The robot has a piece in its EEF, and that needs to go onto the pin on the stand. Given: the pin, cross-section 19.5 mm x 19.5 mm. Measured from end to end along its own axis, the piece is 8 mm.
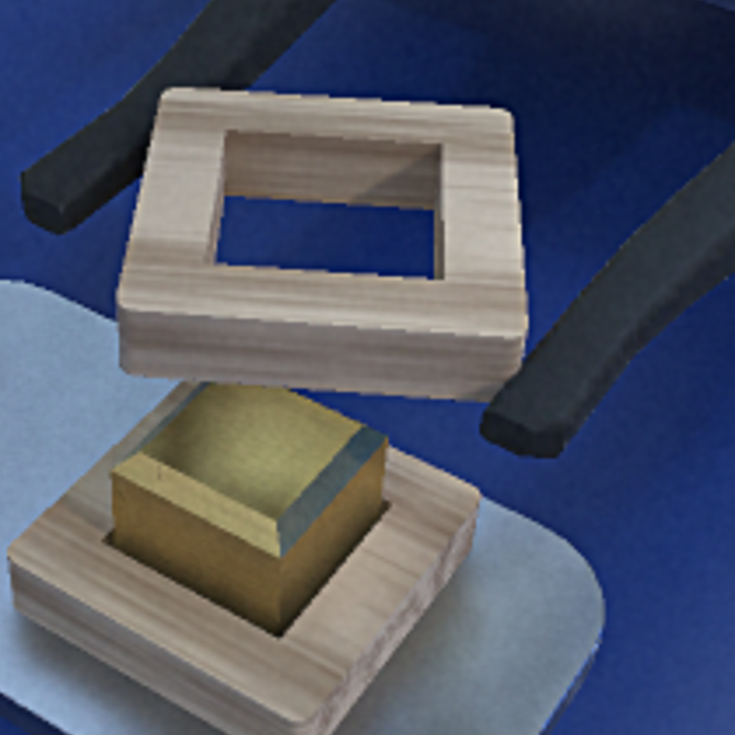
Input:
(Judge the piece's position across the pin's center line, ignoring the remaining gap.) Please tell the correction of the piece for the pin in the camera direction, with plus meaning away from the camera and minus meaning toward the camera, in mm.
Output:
-13 mm
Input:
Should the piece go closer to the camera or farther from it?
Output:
Closer
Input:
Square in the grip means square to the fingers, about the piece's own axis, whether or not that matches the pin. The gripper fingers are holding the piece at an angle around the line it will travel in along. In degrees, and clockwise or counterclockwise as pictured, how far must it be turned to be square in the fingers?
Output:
29 degrees, clockwise
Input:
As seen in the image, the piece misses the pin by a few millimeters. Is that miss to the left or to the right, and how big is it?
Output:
To the right, 6 mm
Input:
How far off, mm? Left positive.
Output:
-6 mm
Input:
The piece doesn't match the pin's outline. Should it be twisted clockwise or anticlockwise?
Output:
clockwise
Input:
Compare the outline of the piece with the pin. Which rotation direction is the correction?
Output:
Clockwise
